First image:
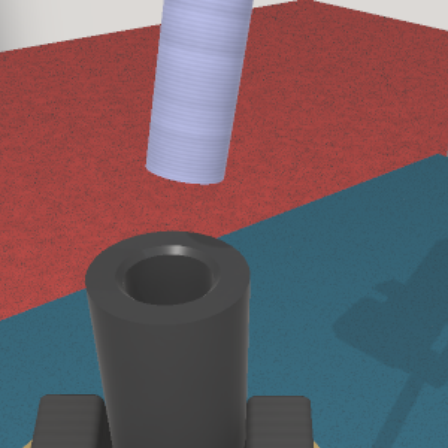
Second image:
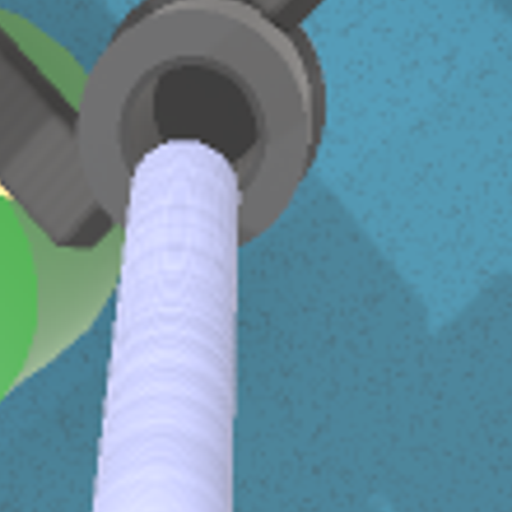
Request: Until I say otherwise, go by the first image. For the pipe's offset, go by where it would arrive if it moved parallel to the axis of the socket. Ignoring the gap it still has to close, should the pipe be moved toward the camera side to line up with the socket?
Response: Yes
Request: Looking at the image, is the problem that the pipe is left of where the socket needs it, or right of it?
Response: It's right of it.
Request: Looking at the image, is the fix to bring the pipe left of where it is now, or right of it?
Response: The fix is to bring it left.
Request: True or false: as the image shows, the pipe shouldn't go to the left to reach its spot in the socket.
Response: False
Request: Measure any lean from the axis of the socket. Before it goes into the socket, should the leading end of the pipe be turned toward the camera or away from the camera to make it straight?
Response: away
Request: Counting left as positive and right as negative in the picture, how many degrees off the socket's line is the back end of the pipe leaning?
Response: -10°
